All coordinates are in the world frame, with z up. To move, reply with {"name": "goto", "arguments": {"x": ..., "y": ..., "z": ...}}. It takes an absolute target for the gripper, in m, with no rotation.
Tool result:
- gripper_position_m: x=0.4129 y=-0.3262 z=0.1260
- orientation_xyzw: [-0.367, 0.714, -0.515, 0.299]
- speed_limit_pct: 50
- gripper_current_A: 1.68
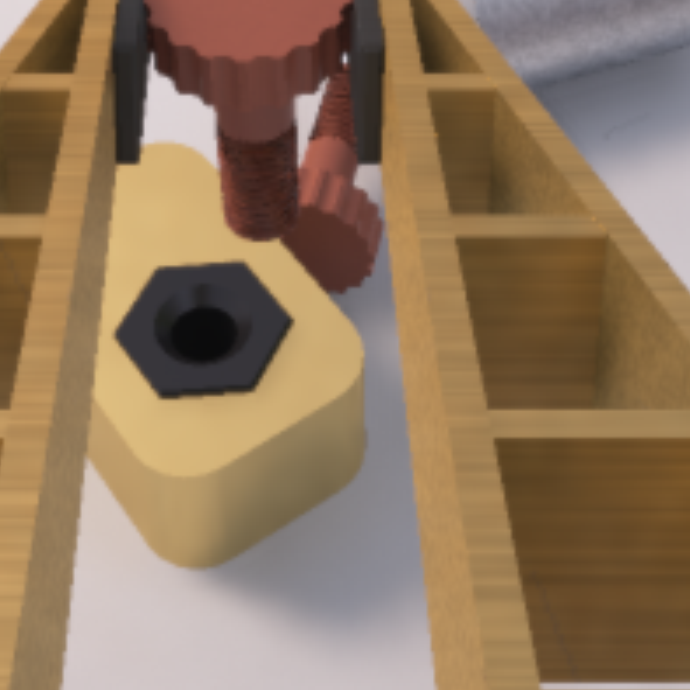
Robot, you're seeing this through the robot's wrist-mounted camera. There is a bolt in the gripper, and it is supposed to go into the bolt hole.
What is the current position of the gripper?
x=0.4129 y=-0.3262 z=0.1260
